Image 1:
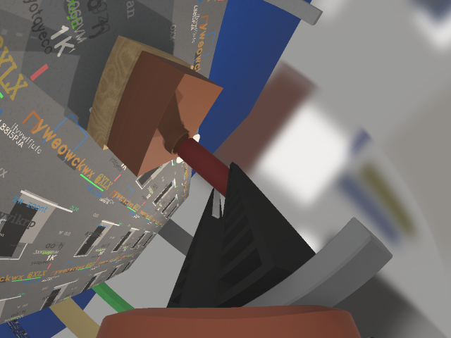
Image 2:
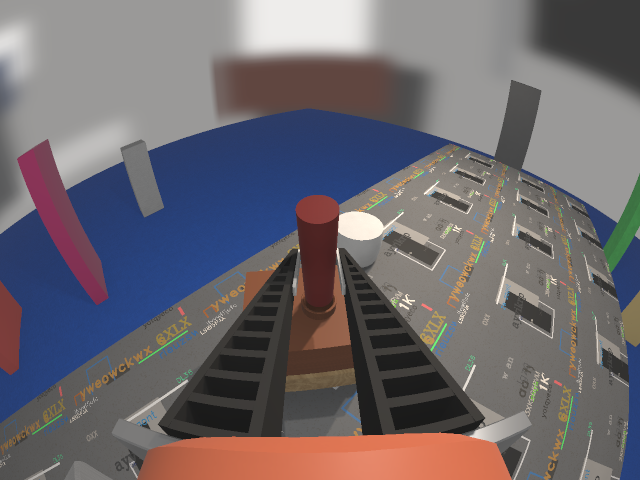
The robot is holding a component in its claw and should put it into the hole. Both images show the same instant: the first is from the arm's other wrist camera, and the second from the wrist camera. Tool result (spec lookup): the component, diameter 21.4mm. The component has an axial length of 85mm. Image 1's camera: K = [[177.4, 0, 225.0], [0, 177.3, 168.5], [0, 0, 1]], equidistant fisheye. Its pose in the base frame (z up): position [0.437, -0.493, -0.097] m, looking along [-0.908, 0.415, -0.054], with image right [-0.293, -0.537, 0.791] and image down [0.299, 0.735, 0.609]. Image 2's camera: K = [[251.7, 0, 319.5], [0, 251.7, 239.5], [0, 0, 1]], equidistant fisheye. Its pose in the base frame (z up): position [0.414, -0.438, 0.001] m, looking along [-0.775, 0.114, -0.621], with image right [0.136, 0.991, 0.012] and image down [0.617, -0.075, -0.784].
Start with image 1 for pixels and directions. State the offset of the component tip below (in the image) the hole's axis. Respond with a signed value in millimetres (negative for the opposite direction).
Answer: 0.1

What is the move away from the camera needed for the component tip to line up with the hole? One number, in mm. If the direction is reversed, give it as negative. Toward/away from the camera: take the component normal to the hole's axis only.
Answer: 0.0

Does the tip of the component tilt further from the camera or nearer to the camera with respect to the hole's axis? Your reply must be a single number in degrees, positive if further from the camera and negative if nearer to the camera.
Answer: 10

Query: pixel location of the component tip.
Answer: [186, 147]

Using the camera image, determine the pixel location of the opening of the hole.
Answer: [181, 143]

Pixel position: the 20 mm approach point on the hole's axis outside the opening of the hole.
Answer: [197, 156]

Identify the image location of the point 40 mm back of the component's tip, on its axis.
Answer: [217, 174]

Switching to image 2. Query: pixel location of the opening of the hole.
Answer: [318, 299]

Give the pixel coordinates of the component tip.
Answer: [319, 294]

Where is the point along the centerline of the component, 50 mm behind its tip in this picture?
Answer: [318, 253]

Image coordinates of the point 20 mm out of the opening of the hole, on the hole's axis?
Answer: [319, 281]

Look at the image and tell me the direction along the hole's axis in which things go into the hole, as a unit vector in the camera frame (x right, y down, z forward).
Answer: [-0.01, 0.78, 0.62]

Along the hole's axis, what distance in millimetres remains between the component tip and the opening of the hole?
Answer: 5.6 mm

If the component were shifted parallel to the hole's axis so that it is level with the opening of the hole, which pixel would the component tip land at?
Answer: [319, 299]

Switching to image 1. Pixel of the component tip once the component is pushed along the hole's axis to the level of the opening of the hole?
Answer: [181, 143]

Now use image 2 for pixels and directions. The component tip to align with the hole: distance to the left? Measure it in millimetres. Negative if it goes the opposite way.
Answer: 0.1
